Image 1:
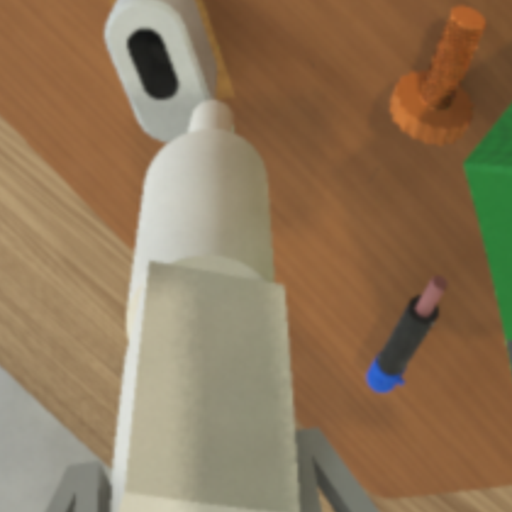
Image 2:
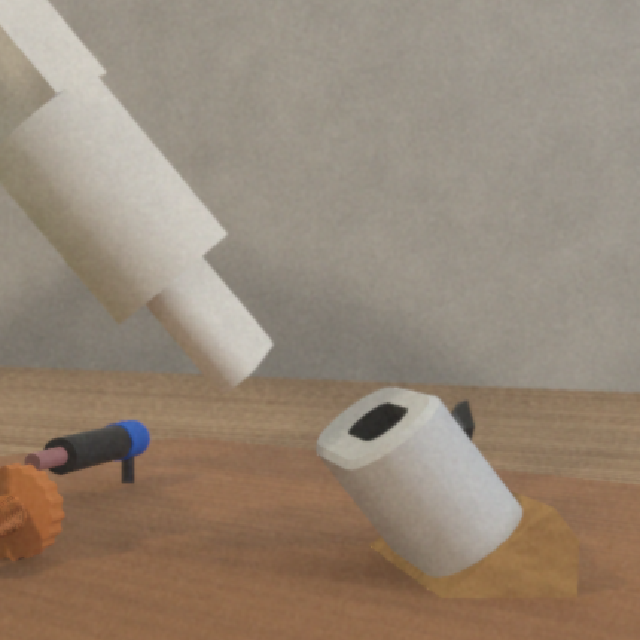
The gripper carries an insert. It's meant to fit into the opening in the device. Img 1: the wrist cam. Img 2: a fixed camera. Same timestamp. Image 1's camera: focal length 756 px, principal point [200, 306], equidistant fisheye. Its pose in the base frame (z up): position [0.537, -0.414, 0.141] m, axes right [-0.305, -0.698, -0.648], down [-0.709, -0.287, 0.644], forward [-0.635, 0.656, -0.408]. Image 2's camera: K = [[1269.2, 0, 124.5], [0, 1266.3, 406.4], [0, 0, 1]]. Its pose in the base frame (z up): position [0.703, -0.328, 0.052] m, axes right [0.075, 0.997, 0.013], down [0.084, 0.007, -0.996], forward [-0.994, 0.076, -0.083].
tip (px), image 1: [207, 135]
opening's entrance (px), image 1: [153, 64]
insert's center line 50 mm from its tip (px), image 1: [202, 272]
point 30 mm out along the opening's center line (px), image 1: [138, 118]
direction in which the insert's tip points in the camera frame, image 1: [0.02, -0.71, 0.71]
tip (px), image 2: [247, 368]
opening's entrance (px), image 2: [377, 421]
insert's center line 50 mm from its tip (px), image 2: [87, 176]
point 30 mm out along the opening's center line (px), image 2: [282, 299]
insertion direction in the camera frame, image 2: [0.62, 0.78, 0.11]
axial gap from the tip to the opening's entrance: 22 mm
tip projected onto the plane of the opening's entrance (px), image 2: [312, 452]
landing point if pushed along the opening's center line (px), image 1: [211, 96]
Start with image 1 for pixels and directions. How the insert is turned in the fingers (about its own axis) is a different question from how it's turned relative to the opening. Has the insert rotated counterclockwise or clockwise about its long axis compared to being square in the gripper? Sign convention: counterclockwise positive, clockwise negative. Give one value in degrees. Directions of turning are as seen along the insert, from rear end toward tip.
-23
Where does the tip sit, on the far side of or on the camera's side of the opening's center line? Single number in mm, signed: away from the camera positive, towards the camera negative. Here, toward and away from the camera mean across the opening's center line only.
+6
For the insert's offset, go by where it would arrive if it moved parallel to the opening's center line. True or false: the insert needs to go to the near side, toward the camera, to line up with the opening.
True
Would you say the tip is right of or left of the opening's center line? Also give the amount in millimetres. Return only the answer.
right, 17 mm
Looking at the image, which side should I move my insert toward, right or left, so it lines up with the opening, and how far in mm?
Left, 17 mm
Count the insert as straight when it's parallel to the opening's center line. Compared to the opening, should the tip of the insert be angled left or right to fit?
Right.
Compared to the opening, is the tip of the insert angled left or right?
Left.
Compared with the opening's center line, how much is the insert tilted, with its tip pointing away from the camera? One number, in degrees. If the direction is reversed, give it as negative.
-1
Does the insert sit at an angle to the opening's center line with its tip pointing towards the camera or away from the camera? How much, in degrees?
towards, 1 degree
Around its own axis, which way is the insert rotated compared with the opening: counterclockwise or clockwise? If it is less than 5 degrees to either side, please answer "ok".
clockwise
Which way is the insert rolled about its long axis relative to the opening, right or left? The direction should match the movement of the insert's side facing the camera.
right
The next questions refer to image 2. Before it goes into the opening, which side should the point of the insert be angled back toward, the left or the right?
It should be angled back toward the left.
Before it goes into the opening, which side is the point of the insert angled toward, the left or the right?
It's angled toward the right.
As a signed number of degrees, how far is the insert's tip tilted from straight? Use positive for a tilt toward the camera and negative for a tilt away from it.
+2°
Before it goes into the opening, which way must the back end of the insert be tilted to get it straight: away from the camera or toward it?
The back end must be tilted 2° toward the camera.
